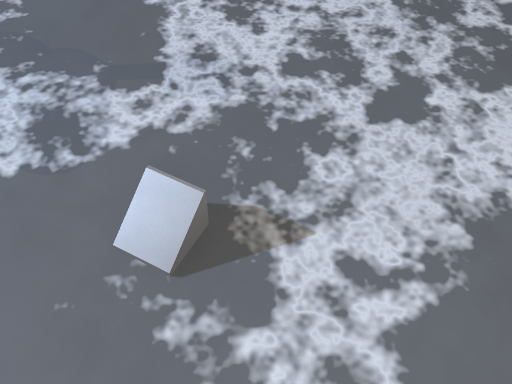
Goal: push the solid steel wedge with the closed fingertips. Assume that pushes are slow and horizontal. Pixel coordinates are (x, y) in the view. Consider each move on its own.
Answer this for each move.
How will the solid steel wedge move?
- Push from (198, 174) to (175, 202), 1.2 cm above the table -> It slides along with almost no turn.
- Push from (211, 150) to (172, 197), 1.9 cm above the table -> It slides along with almost no turn.
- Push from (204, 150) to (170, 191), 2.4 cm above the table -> It slides along with almost no turn.
